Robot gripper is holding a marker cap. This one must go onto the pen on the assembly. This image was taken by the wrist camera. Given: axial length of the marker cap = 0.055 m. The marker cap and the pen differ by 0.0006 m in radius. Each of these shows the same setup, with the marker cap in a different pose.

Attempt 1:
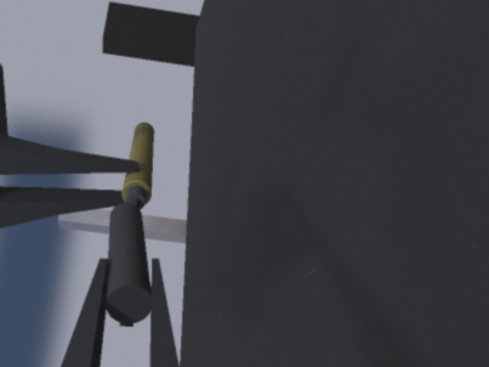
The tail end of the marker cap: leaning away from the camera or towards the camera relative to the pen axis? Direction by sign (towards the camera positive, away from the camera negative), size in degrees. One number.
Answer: 1
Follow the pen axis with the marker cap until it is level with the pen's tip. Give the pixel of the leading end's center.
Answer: x=126, y=212
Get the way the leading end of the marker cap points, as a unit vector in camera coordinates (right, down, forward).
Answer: [-0.06, -0.37, 0.93]

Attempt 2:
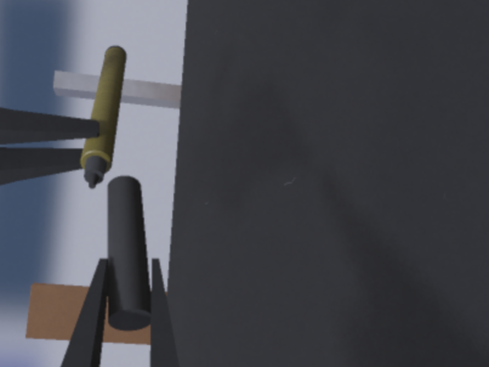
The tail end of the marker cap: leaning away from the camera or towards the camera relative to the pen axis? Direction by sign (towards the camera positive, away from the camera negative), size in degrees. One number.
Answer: -2
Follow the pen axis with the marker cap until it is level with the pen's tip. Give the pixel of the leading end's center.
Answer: x=124, y=181
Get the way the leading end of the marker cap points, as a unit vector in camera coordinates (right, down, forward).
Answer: [-0.07, -0.70, 0.72]

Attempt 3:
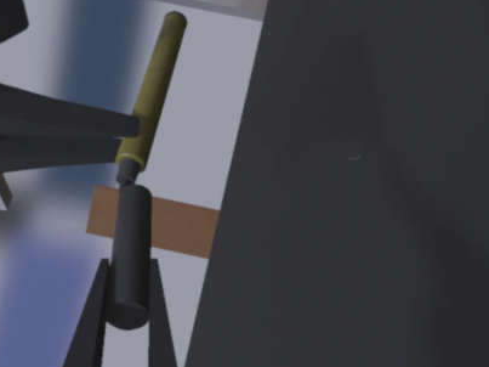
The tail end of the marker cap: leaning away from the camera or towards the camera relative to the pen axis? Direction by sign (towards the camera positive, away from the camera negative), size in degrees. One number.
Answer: 19
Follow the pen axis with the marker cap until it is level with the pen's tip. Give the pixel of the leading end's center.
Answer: x=136, y=192
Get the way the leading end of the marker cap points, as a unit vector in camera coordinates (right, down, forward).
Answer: [0.03, -0.59, 0.81]

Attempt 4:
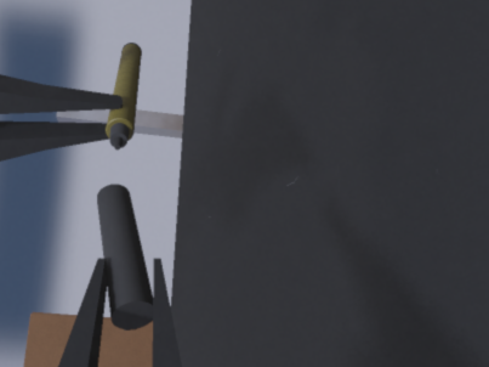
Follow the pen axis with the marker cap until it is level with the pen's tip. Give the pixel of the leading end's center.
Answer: x=119, y=156
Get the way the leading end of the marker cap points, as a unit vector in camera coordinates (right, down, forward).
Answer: [-0.17, -0.59, 0.79]

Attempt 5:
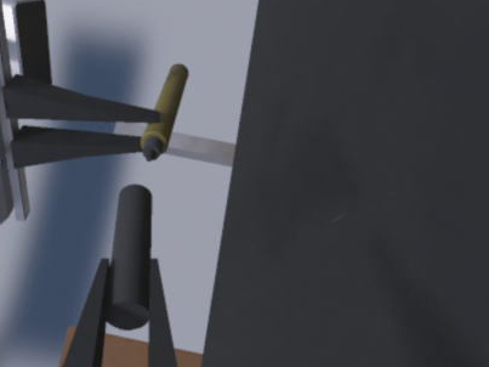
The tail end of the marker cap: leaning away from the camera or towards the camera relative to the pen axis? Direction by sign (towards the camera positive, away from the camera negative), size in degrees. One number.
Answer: -1
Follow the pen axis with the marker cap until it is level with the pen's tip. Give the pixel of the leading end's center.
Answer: x=148, y=158
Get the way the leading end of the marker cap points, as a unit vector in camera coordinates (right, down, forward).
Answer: [0.03, -0.59, 0.81]

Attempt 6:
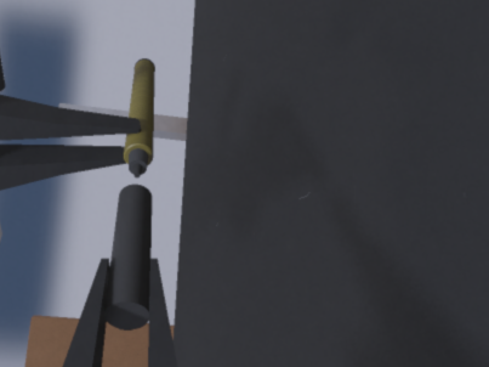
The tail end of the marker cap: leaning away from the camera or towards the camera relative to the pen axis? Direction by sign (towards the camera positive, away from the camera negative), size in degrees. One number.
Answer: 0
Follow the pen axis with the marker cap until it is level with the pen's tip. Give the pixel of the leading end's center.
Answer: x=137, y=175
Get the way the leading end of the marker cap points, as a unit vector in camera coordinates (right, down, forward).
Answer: [0.03, -0.59, 0.81]

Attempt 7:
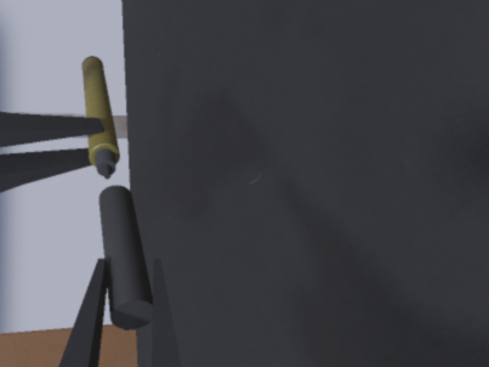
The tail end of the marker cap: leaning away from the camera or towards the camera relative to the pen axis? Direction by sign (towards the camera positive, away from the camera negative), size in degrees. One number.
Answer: 1
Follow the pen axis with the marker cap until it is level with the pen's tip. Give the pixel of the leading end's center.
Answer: x=113, y=183
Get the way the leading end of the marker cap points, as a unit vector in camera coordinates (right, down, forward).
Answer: [-0.15, -0.58, 0.80]

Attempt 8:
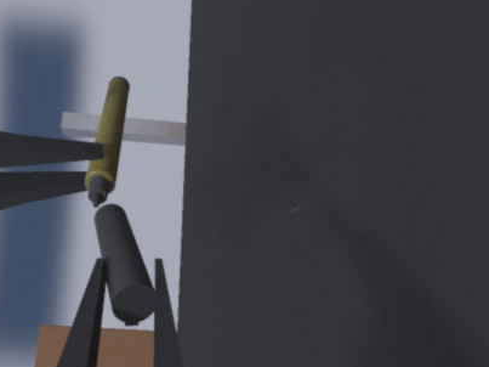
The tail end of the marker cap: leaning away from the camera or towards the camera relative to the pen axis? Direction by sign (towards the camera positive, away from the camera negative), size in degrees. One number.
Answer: 16
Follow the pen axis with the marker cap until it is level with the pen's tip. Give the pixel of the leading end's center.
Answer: x=111, y=212
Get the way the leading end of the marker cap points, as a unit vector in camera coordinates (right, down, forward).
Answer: [-0.20, -0.36, 0.91]
